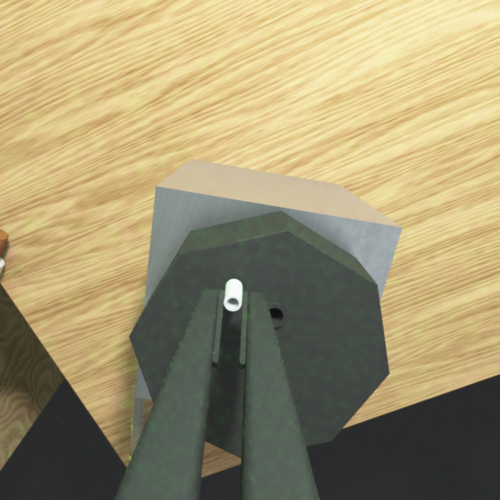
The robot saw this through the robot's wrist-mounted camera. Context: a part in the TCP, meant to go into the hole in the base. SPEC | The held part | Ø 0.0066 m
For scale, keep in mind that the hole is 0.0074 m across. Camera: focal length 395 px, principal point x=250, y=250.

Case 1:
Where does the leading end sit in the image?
x=233, y=287
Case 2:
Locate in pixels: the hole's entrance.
x=274, y=316
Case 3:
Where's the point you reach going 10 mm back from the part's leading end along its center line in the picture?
x=233, y=298
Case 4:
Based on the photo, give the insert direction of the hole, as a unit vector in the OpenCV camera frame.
[-0.01, -0.31, 0.95]
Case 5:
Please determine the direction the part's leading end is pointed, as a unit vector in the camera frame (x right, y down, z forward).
[-0.01, -0.31, 0.95]
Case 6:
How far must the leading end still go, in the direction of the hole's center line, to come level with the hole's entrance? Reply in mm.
1.1 mm
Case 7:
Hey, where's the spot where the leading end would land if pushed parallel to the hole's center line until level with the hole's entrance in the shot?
x=234, y=285
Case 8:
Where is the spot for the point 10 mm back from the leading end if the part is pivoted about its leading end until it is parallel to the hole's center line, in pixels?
x=233, y=298
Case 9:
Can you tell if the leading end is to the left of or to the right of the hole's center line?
left
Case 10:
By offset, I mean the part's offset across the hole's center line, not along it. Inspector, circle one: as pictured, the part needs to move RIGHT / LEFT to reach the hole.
Right
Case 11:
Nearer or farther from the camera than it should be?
nearer
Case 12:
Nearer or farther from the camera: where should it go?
farther
